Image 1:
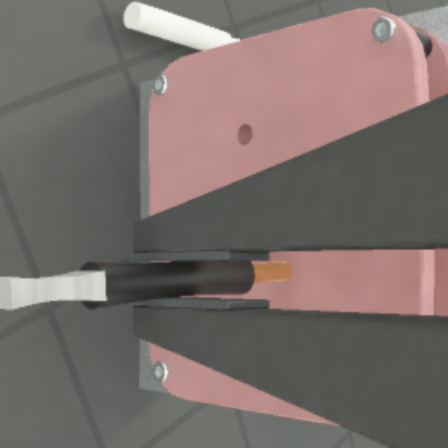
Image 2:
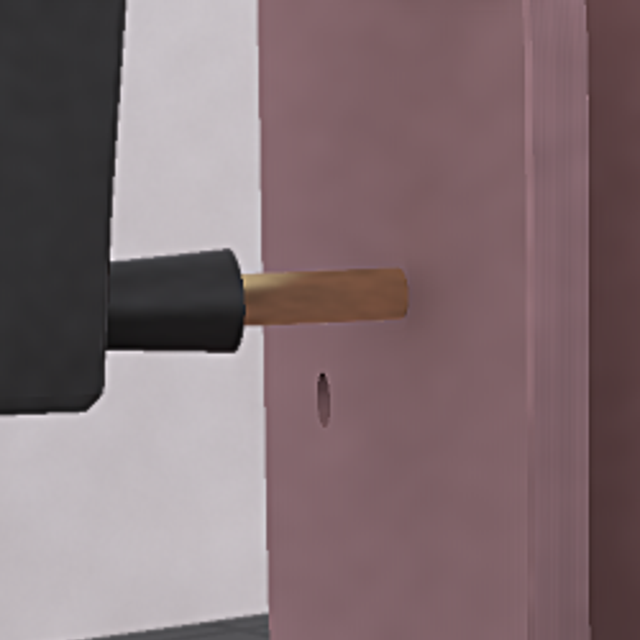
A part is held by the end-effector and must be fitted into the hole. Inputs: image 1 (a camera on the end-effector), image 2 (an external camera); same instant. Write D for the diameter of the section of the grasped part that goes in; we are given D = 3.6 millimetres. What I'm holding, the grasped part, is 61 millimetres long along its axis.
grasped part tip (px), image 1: (284, 271)
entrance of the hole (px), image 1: (244, 134)
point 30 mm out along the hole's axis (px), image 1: (127, 114)
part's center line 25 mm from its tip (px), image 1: (187, 278)
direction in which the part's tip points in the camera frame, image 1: [0.83, -0.07, 0.56]
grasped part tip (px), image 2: (400, 293)
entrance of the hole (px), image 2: (323, 400)
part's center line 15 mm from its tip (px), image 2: (192, 302)
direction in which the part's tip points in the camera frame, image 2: [0.94, -0.08, 0.34]
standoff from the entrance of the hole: 1 mm
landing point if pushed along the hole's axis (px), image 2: (416, 293)
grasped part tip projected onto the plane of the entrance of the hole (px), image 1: (288, 271)
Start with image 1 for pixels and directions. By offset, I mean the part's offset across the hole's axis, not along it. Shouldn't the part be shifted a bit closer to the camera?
No
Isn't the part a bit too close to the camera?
Yes
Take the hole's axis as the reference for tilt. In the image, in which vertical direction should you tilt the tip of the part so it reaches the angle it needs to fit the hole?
Down
